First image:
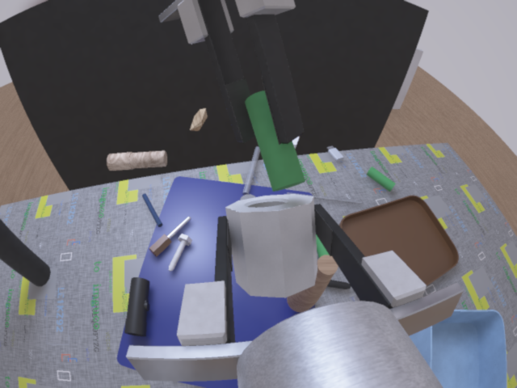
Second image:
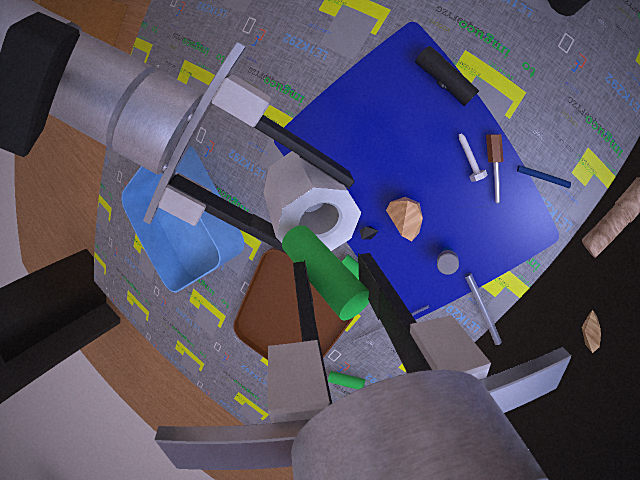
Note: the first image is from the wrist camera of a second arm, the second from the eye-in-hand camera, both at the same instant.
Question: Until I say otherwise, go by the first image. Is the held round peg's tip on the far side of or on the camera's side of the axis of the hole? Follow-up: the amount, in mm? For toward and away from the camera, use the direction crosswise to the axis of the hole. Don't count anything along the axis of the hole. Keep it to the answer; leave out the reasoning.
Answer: 11.2 mm to the camera's side
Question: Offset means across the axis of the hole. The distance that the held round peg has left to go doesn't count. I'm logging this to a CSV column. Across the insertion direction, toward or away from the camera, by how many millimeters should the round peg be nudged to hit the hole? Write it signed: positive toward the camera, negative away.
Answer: -11.2
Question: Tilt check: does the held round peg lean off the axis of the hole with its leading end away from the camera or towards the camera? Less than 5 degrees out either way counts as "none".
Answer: Towards
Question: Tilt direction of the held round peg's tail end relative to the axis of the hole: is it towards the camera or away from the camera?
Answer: Away
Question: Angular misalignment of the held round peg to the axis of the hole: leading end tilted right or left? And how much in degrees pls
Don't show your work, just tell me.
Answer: 12 degrees right
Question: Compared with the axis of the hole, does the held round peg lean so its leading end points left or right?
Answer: Right
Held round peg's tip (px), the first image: [289, 186]
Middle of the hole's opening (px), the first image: [266, 202]
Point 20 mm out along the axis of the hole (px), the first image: [263, 170]
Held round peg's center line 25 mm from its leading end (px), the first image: [276, 145]
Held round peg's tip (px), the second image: [296, 239]
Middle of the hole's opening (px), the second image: [321, 221]
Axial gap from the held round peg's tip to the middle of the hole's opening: 10.2 mm
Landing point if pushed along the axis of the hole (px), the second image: [292, 228]
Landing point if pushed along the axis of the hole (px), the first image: [290, 203]
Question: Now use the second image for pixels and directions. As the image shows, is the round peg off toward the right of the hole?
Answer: No
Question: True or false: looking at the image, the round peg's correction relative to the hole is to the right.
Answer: True
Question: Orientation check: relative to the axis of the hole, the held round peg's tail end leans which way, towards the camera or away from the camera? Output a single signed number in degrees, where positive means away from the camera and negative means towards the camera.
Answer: +6
